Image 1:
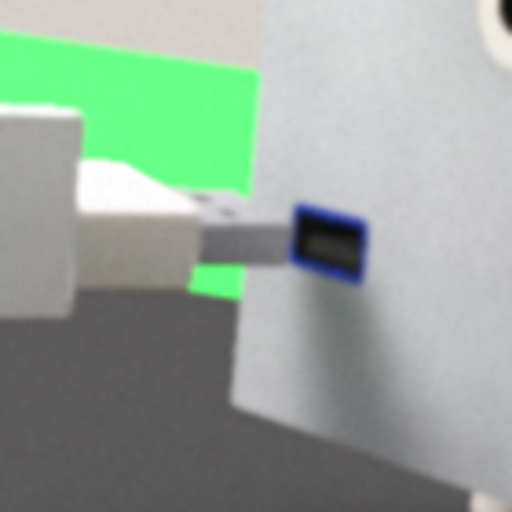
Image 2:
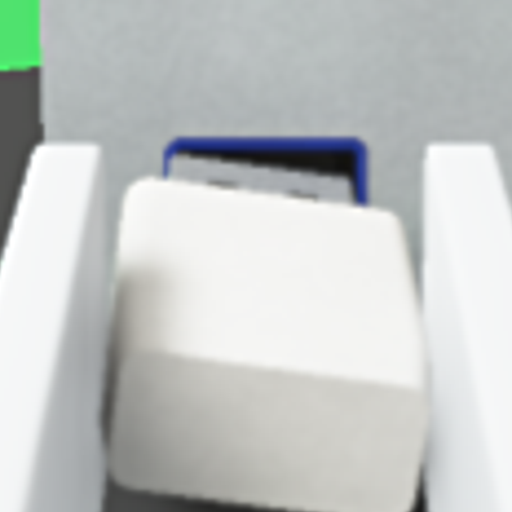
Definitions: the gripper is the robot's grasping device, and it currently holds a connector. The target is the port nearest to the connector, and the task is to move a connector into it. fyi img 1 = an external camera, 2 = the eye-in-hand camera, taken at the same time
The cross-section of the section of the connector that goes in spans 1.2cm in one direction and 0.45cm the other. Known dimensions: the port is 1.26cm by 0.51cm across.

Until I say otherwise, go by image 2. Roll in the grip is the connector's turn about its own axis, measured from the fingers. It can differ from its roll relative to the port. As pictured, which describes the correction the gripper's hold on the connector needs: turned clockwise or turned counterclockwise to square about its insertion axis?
It needs to be turned counterclockwise.
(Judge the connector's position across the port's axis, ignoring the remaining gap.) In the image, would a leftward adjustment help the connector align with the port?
No
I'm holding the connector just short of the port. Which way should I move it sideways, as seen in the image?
Right.
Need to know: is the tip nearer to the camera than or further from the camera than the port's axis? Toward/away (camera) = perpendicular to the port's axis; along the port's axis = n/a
Nearer
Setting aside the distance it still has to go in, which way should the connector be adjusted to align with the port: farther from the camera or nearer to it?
Farther
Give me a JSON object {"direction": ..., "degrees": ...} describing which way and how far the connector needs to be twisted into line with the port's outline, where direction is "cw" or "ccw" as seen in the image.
{"direction": "ccw", "degrees": 9}
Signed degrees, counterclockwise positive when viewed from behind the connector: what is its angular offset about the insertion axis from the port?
-9
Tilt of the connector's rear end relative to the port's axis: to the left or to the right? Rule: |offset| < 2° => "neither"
neither
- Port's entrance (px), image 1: [328, 243]
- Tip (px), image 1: [259, 228]
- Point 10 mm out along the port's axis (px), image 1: [243, 242]
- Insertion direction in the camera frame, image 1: [0.83, -0.02, 0.55]
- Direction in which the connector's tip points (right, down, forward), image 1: [0.83, -0.03, 0.56]
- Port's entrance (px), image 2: [266, 182]
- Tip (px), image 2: [256, 198]
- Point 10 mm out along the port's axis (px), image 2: [267, 227]
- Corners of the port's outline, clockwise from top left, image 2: [175, 147], [357, 147], [356, 217], [176, 217]
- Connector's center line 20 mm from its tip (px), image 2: [261, 300]
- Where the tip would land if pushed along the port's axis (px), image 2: [255, 164]
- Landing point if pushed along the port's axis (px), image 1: [325, 229]
